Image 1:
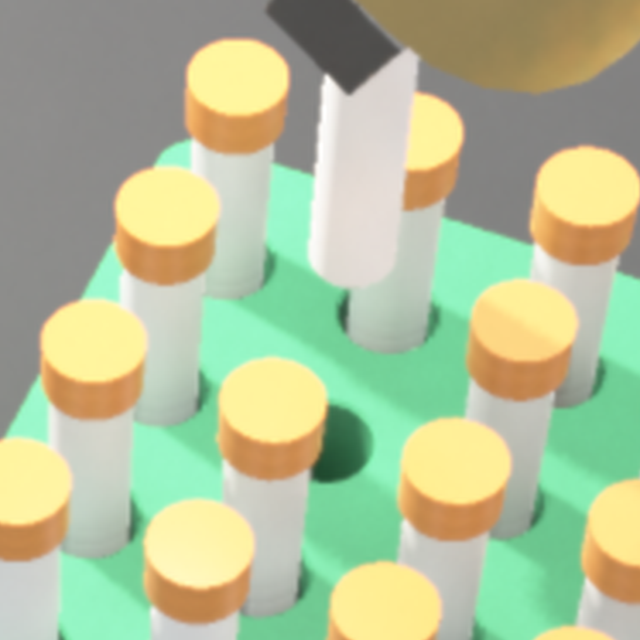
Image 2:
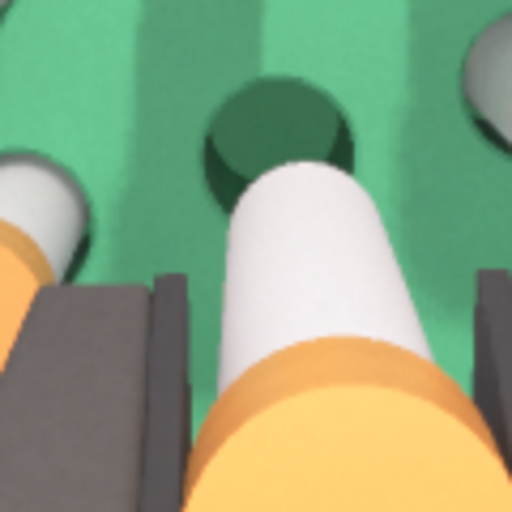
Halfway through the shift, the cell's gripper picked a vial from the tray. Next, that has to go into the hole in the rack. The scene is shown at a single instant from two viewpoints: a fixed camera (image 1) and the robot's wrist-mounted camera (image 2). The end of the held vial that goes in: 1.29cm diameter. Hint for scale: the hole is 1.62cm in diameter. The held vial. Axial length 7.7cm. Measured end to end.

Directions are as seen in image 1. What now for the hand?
Move the vial 1.1 mm left. Then guide it straight in.
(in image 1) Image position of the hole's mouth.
[324, 440]
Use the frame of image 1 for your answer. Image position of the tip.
[352, 259]
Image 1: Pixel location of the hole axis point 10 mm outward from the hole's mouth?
[328, 400]
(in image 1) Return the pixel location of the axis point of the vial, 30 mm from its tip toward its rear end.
[366, 120]
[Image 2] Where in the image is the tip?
[305, 240]
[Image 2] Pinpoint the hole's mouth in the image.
[279, 158]
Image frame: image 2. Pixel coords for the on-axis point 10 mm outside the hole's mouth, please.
[280, 173]
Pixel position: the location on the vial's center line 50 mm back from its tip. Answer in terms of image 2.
[329, 403]
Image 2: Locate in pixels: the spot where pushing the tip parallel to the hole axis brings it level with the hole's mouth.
[292, 162]
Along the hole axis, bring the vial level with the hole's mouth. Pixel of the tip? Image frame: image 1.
[331, 436]
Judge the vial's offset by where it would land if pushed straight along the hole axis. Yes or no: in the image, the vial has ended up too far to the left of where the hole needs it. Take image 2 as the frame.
No
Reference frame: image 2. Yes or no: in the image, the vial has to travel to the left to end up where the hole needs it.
Yes
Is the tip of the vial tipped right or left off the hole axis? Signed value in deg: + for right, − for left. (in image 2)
0
